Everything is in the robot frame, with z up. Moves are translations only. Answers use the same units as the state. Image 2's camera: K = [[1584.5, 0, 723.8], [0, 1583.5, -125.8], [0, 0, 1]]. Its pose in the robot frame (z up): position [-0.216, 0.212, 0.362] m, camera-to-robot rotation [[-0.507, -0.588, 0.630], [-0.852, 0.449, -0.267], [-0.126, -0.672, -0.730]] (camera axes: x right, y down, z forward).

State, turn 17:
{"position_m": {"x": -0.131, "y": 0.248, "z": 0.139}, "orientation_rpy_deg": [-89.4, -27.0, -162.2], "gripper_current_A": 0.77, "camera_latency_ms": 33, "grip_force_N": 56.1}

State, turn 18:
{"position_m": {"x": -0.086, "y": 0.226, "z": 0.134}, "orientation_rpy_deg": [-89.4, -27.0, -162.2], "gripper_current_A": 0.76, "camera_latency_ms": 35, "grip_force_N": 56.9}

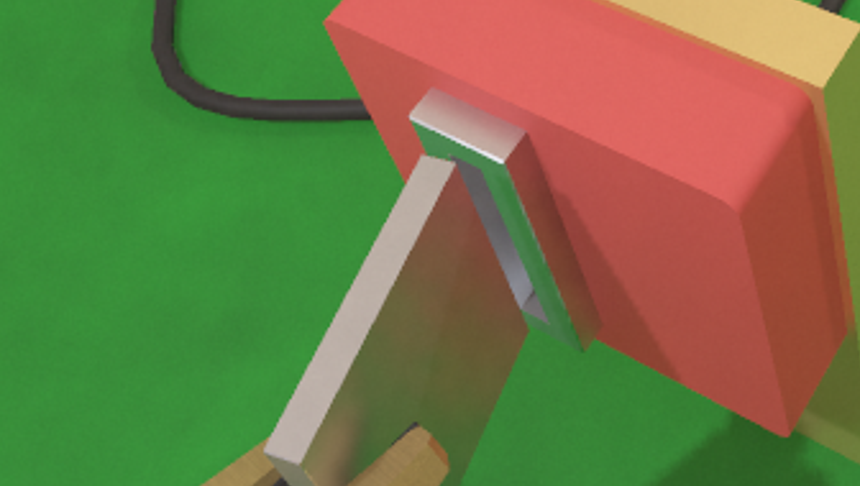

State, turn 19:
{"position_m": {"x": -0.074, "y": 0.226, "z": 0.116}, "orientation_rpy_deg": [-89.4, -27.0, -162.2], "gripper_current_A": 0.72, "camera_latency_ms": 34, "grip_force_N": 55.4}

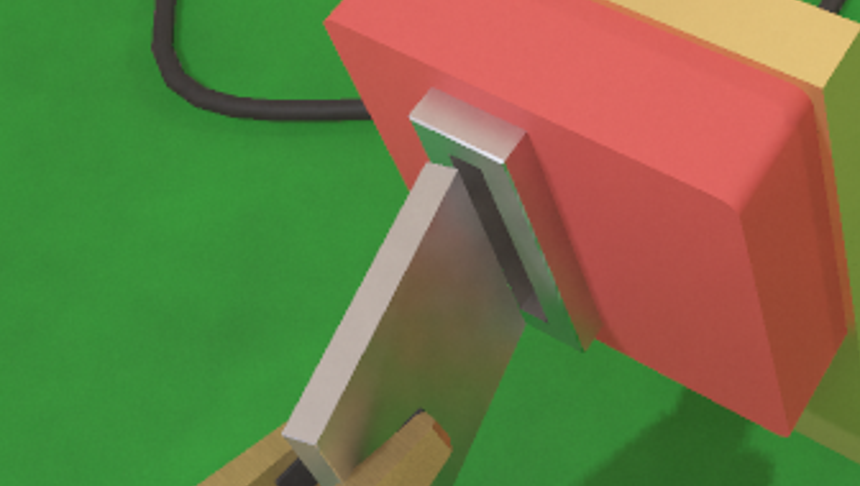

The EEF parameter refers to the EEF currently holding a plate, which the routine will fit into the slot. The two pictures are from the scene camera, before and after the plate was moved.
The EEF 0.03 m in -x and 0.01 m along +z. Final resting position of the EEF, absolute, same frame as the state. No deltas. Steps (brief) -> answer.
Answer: Now at {"x": -0.074, "y": 0.226, "z": 0.116}
Move by {"x": -0.030, "y": 0.000, "z": 0.010}
x: -0.074 - 0.030 = -0.104
y: 0.226 + 0.000 = 0.226
z: 0.116 + 0.010 = 0.126
=> {"x": -0.104, "y": 0.226, "z": 0.126}
